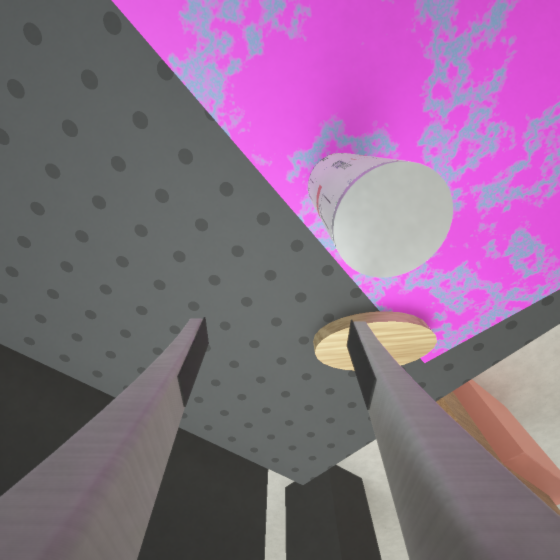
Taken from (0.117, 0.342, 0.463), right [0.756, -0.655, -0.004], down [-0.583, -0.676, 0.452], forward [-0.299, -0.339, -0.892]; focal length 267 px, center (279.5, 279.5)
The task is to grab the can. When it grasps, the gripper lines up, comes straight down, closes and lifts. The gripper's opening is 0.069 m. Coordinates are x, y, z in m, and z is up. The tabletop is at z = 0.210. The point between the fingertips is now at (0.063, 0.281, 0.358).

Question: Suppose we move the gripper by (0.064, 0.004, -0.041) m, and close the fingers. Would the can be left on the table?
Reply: No

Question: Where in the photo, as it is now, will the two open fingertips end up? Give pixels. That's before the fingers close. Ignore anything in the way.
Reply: (299, 219) and (424, 222)

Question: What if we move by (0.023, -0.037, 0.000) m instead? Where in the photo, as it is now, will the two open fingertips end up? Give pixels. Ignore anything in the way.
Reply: (291, 351) and (425, 353)

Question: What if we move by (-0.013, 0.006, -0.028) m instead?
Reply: (196, 306) and (314, 308)
